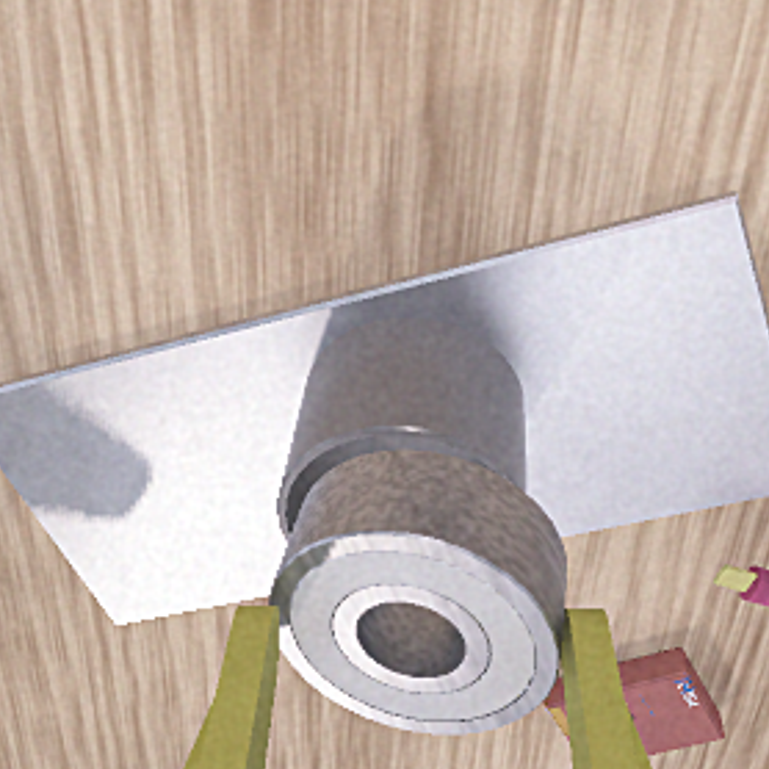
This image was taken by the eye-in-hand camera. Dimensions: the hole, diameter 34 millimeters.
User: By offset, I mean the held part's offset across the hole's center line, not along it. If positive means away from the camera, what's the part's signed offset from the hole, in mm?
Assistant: -15.8 mm
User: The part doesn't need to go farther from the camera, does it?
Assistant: Yes, it does.
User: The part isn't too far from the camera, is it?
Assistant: No, it isn't.
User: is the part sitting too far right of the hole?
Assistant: yes
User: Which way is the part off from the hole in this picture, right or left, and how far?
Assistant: Right, 4.1 mm
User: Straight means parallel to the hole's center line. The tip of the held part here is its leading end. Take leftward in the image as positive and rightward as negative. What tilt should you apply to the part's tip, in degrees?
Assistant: 7°
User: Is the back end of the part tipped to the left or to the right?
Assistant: left
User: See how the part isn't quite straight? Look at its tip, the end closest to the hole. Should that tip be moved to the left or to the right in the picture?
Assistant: Left
